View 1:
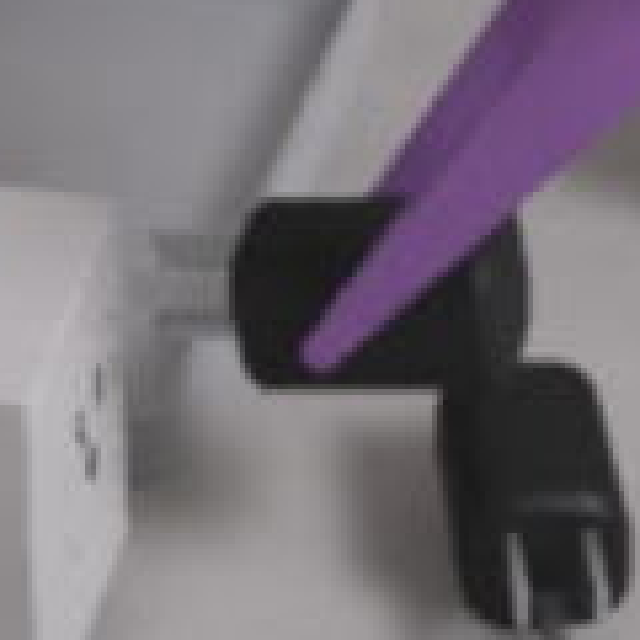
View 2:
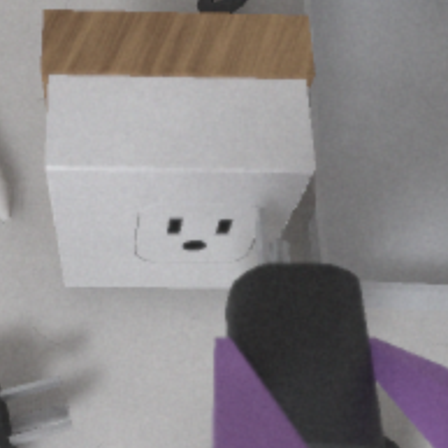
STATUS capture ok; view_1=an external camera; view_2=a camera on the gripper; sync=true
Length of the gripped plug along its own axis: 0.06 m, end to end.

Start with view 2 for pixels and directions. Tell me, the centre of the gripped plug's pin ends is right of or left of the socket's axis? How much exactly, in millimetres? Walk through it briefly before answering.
Tip at (283, 229), socket at (196, 235)
Gap along the axis ≈ 6.0 mm
Pushed straight in, it lands at (281, 206)
Its miss has a component of 85.8 px right
Scale that way ≈ 4.01 px/mm
Offset = 85.8 / 4.01 = 21.4 mm
=> right, 21.4 mm

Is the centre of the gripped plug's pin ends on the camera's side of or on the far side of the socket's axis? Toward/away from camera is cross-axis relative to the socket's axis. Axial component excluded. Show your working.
View 2: tip at (283, 229), socket at (196, 235)
View 1: tip at (150, 295), socket at (91, 434)
Let g be the gap along the axis, d the offset away from view 2's camera, and s the offset to the right in view 2
s ≈ 21.4 mm
In view 2 it looks -0.4 mm out along the axis: 0.89 g + 0.45 d - 0.03 s = -0.4
In view 1 it looks -23.7 mm across the axis (down is positive): 0.66 d - 0.75 s = -23.7
Solving: g = 6.1 mm, d = -11.6 mm
=> camera's side

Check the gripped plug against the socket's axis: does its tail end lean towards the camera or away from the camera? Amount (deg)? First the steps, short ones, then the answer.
If it were straight, the gripped plug would be seen about 63° from end-on
It's seen about 54° from end-on
Its tail end leans 63 - 54 = 9° towards the camera, so its tip points away from the camera
=> towards, 9°
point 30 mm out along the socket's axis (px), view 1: (273, 456)
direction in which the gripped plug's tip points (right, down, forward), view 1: [-0.93, 0.02, 0.37]
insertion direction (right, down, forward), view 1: [-0.96, -0.10, 0.26]
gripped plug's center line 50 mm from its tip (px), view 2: (302, 428)
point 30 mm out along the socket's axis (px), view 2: (201, 345)
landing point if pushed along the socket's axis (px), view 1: (115, 291)
